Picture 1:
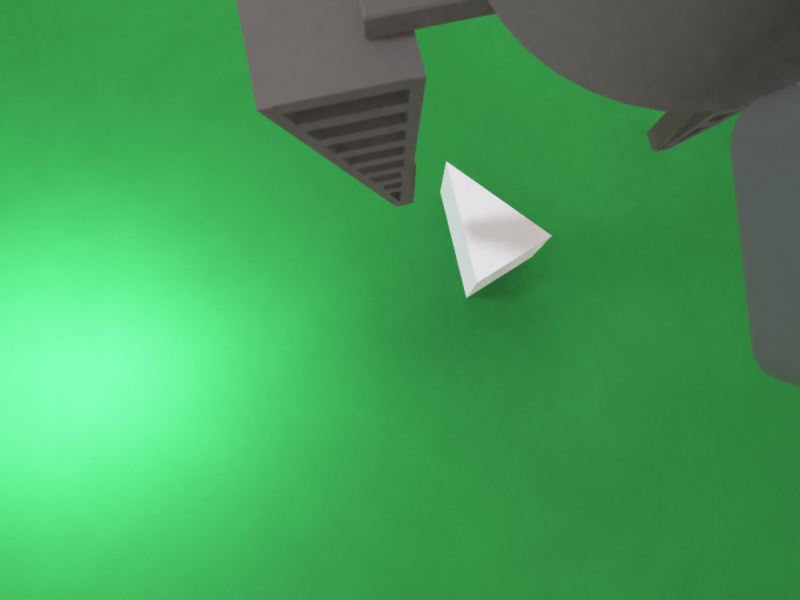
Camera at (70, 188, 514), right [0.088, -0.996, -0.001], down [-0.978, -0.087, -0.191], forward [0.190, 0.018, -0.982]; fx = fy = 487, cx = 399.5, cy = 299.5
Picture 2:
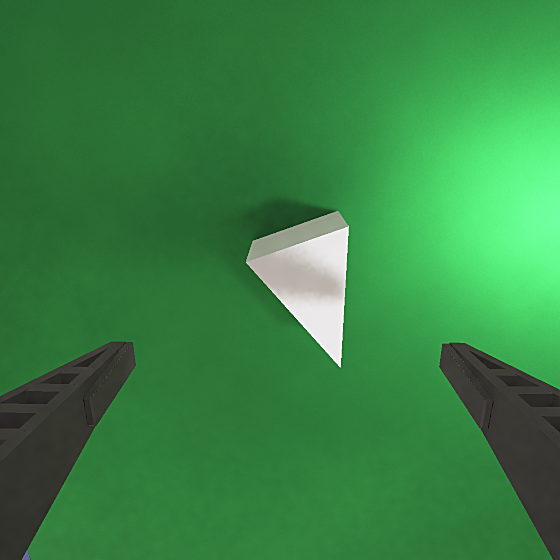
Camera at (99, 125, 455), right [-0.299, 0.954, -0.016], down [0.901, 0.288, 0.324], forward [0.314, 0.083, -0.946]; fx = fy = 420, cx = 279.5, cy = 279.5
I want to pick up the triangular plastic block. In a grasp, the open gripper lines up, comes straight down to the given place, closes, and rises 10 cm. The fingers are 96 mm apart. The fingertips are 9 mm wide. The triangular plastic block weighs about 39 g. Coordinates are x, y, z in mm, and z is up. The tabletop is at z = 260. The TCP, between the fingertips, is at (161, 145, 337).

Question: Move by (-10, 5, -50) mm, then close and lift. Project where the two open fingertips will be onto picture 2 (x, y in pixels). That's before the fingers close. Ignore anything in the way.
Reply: (192, 279) and (420, 279)

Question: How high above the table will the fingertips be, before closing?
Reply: 27 mm

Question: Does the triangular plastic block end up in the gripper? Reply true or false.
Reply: true

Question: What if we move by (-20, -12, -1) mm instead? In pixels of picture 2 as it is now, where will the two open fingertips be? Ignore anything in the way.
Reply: (109, 285) and (429, 285)

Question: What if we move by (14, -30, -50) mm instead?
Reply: (100, 306) and (321, 307)

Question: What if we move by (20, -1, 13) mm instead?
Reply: (106, 428) and (425, 430)

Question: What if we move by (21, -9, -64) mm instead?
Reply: (153, 318) and (356, 319)
